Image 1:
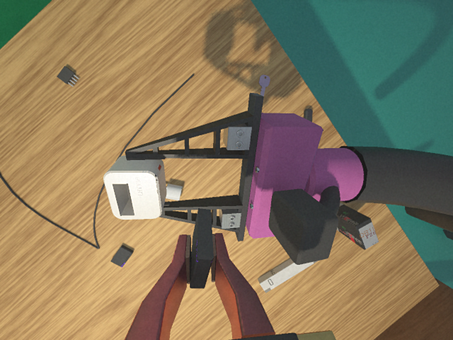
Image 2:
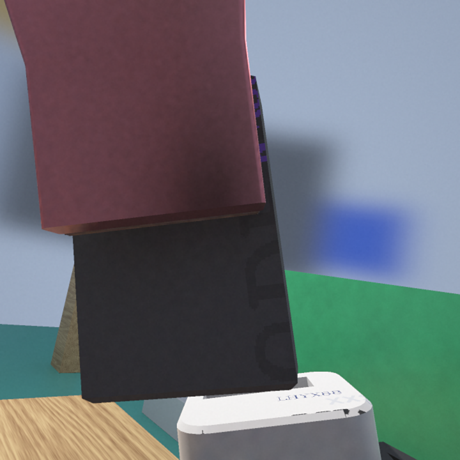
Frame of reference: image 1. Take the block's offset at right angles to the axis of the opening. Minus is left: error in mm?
53.3 mm
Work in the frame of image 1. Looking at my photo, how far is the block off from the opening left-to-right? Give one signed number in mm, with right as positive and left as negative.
+53.3 mm
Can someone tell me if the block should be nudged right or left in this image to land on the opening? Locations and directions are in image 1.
It should be nudged left.
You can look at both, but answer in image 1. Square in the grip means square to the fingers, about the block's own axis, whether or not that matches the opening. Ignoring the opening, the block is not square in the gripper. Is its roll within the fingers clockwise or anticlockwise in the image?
Clockwise
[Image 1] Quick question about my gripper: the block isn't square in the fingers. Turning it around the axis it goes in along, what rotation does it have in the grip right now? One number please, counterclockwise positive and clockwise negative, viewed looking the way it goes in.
-10°
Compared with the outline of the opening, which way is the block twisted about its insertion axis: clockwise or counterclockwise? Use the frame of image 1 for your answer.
It's twisted clockwise.
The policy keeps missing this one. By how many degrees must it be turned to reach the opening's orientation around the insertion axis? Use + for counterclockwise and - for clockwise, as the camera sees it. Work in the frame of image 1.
10°
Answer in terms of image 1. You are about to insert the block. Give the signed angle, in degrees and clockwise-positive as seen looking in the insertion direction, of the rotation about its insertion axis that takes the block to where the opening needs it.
-10°
